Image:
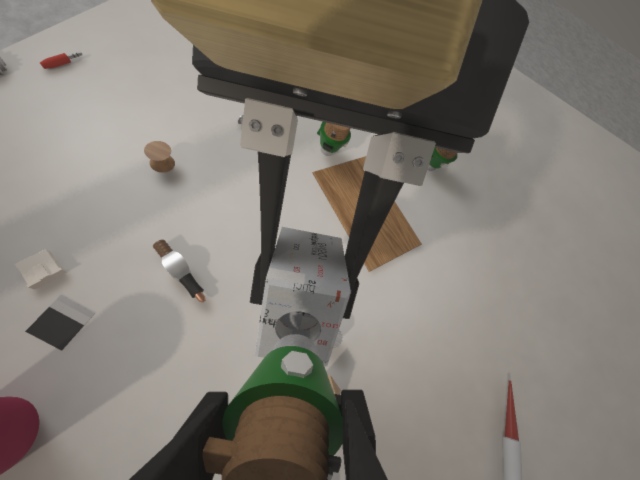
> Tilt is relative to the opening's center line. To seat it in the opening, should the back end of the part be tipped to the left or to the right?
right
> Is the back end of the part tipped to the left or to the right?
left
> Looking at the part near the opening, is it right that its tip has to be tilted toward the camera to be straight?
Yes
